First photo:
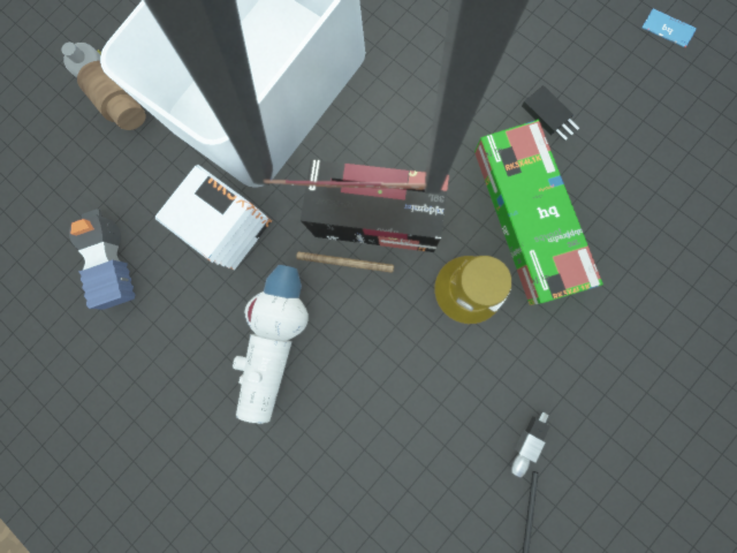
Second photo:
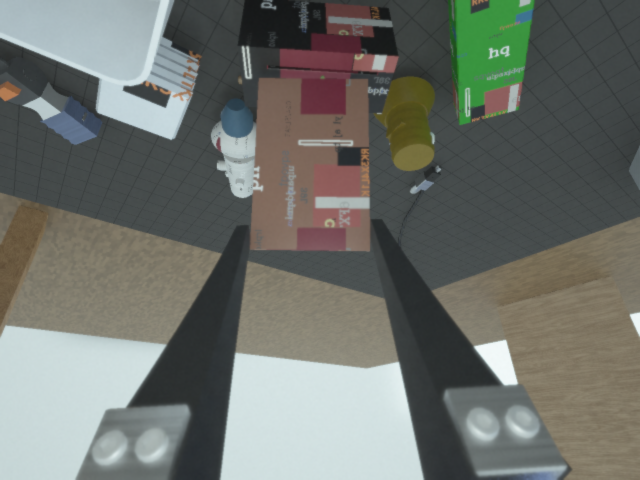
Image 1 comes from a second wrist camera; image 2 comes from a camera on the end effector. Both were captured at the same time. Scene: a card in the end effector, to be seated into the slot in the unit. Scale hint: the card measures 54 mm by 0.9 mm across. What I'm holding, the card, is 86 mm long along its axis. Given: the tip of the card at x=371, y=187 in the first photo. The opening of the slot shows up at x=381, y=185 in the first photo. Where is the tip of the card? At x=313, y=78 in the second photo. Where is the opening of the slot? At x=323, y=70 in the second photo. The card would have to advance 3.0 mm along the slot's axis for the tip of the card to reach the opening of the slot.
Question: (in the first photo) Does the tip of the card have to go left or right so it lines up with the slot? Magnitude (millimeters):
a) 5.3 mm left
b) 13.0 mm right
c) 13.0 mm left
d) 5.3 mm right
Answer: d

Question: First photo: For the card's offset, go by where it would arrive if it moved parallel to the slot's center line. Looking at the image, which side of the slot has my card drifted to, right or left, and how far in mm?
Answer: Left, 5.3 mm

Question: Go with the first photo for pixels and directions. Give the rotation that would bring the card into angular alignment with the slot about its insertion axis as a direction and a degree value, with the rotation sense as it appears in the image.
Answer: clockwise 5.0 deg
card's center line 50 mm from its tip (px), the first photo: x=358, y=185

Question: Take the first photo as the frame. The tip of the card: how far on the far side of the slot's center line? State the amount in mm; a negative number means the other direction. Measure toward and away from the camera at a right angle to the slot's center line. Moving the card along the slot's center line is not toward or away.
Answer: -1.3

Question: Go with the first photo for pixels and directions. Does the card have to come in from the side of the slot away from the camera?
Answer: No
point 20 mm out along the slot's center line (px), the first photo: x=379, y=171
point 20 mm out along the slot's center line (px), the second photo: x=324, y=98
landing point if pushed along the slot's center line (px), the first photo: x=371, y=189
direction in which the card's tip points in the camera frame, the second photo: [0.01, -0.98, 0.19]
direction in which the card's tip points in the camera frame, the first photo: [0.11, -0.18, 0.98]
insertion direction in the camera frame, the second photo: [-0.02, -0.87, 0.49]

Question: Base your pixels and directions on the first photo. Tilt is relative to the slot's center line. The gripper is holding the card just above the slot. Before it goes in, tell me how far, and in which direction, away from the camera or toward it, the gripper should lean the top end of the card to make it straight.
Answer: 17.8 degrees, away from the camera

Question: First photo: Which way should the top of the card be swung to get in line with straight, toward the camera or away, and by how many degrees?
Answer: Away from the camera, 17.8°

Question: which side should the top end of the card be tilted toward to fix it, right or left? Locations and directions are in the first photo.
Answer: right
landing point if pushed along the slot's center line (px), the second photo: x=313, y=74
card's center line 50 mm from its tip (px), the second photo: x=311, y=174
